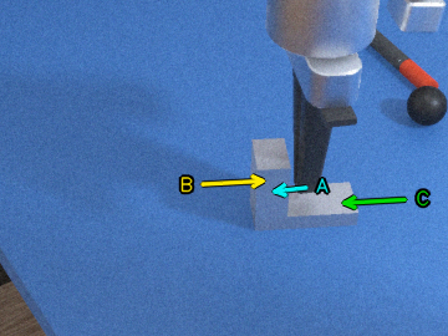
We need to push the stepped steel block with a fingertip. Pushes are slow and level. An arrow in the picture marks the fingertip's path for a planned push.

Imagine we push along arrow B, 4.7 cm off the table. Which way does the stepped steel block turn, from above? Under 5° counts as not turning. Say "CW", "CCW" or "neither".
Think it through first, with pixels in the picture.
The push goes from [202, 184] to [262, 181].
In the picture, it goes mostly right.
The center of mass is at [285, 191]. Projected to the push's height, it's at [287, 169].
The push's line passes below the center of mass.
Pushing right, below the center of mass, turns it counterclockwise.
Answer: CCW
